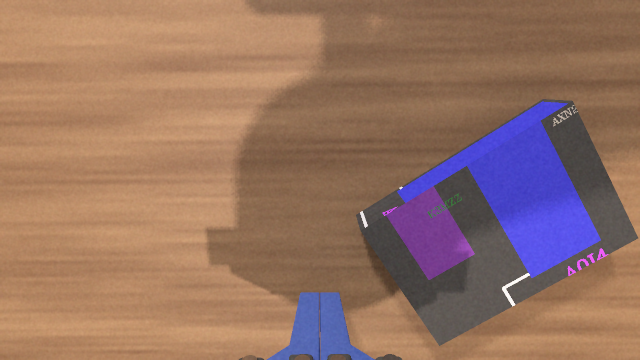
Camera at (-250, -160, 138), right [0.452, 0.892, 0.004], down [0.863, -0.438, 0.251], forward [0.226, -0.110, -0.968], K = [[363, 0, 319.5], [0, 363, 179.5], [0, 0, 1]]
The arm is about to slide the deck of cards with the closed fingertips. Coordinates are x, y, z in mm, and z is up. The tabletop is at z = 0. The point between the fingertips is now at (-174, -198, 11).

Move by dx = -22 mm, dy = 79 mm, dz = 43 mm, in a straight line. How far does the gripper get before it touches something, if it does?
All the way

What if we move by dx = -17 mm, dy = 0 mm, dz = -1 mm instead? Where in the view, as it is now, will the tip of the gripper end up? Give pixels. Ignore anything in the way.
(300, 272)

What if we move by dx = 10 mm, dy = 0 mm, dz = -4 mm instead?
(330, 319)

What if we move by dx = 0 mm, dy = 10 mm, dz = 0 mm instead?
(342, 296)
